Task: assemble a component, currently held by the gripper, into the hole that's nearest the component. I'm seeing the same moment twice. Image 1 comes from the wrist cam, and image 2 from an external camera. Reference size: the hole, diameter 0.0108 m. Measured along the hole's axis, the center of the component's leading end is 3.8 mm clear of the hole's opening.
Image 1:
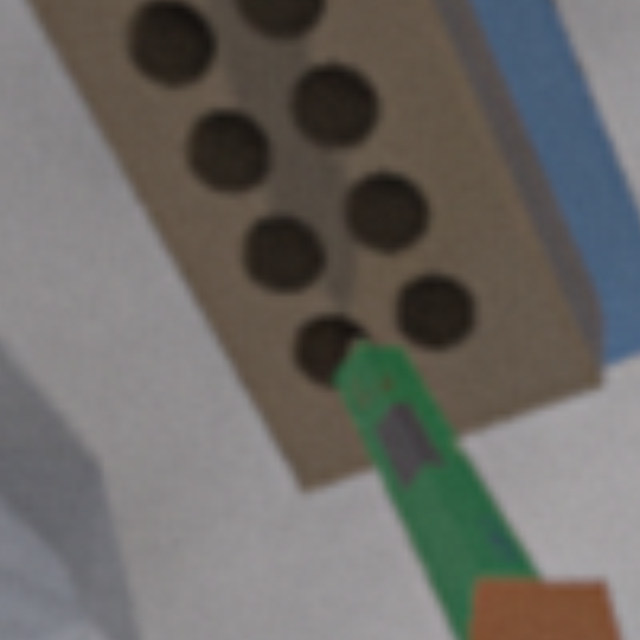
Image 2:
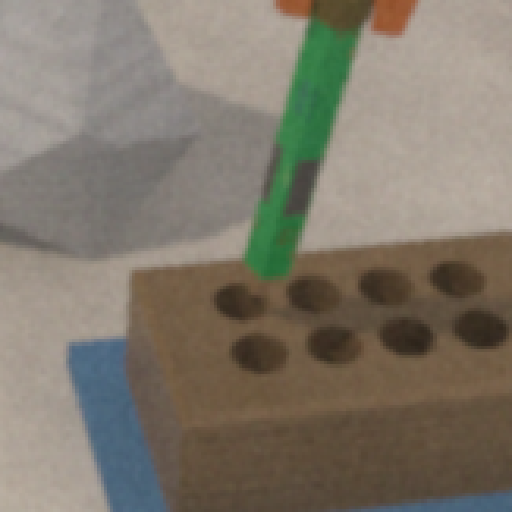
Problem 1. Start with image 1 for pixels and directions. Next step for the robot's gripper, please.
Swing the component's back end 13° left and 12° farther from the camera, pivoting on its leading end. Move the component 2.4 mm left and 4.1 mm farther from the camera. Then slide it straight in.
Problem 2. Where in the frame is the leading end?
(356, 341)
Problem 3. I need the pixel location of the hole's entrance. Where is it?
(333, 351)
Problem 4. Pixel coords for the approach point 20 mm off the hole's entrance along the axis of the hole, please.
(312, 426)
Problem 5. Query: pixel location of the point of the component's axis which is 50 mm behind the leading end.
(438, 495)
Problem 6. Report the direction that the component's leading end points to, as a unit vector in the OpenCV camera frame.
[-0.23, -0.39, 0.89]
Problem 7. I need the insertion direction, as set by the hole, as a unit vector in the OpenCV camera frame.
[0.04, -0.52, 0.85]
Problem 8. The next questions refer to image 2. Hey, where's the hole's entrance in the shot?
(241, 302)
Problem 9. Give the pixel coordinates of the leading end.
(257, 301)
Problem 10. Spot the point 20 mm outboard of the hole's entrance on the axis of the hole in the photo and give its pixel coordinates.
(248, 219)
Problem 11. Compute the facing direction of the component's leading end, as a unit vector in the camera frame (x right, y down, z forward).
[-0.10, 0.68, 0.73]
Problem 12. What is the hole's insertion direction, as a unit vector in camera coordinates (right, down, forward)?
[-0.03, 0.87, 0.50]
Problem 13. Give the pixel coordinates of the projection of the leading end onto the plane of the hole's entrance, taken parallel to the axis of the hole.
(255, 317)
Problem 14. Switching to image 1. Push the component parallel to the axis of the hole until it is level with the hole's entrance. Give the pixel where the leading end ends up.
(359, 328)
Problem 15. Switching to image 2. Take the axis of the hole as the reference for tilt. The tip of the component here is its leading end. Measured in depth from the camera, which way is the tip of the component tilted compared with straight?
Away from the camera
